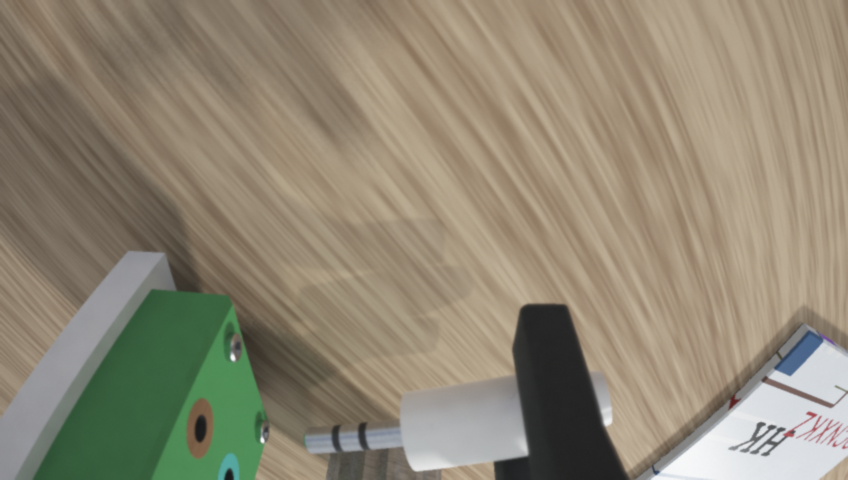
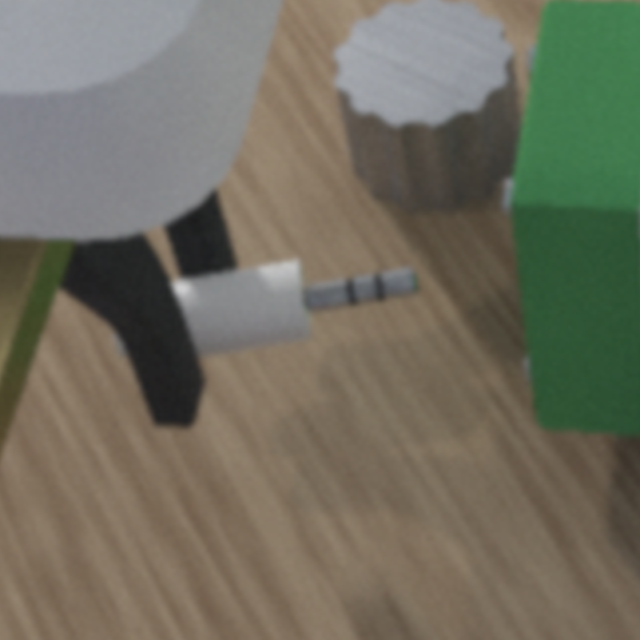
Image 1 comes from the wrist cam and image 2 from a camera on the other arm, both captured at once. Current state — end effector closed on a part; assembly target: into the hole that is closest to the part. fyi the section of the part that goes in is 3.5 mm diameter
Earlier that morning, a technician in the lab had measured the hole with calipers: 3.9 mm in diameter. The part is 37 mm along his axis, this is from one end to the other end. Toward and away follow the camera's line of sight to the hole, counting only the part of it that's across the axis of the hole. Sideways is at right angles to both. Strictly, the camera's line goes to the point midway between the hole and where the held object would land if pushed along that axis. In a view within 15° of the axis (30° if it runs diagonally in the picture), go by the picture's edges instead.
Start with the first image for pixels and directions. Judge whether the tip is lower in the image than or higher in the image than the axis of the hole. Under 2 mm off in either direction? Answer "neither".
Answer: neither
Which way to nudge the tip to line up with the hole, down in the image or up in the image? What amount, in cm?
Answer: 0.0 cm
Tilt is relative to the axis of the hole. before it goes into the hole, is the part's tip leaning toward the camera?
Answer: no
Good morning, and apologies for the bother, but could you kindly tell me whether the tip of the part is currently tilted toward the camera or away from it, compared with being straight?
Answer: Away
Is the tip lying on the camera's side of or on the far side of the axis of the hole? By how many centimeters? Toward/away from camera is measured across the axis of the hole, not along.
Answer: far side, 0.2 cm
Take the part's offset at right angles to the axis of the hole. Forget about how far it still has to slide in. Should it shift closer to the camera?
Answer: Yes
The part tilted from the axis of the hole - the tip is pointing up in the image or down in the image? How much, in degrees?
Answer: down, 9°
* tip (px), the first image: (307, 440)
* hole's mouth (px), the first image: (200, 428)
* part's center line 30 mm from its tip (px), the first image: (545, 410)
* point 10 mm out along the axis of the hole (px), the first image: (270, 438)
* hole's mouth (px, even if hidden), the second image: (530, 290)
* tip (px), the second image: (417, 280)
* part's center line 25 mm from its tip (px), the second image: (215, 315)
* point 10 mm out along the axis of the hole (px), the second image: (449, 285)
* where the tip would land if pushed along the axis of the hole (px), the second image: (532, 287)
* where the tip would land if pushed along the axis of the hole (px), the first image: (206, 427)
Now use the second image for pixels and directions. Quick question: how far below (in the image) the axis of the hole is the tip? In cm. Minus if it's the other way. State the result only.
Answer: 0.0
